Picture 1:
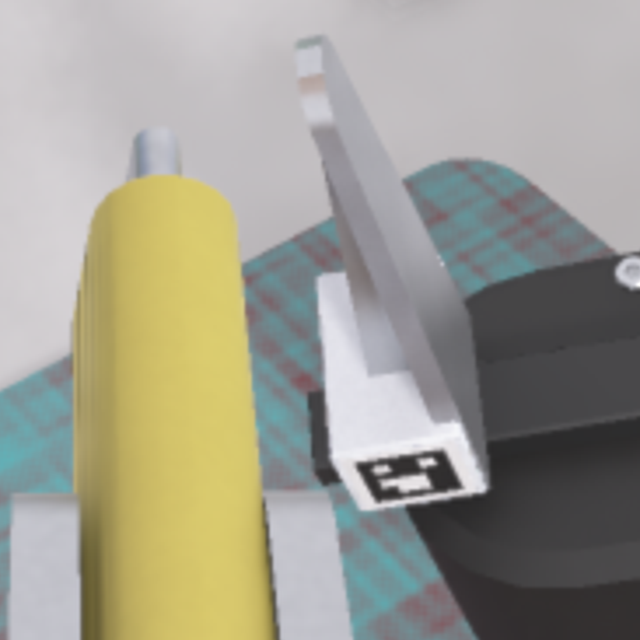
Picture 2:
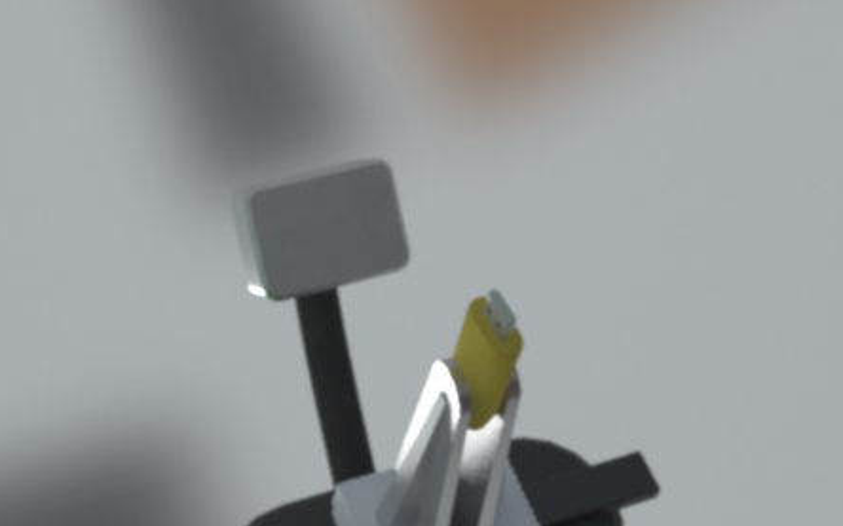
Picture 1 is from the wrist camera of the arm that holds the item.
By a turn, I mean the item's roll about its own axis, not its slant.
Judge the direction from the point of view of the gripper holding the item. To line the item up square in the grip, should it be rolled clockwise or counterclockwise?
Counterclockwise

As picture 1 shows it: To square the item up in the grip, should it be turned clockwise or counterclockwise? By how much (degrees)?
Counterclockwise, 7 degrees

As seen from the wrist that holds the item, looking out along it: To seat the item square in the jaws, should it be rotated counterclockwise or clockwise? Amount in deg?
Counterclockwise, 7 degrees
